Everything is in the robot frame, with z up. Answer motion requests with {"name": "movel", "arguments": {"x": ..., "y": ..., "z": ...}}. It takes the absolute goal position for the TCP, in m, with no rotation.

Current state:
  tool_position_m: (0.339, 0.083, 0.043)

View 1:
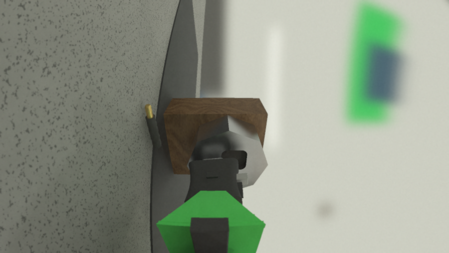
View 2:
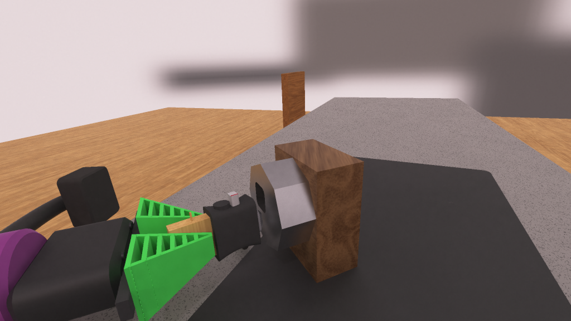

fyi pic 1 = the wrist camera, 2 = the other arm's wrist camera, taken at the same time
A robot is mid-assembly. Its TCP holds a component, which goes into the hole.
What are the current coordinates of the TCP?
(0.339, 0.083, 0.043)
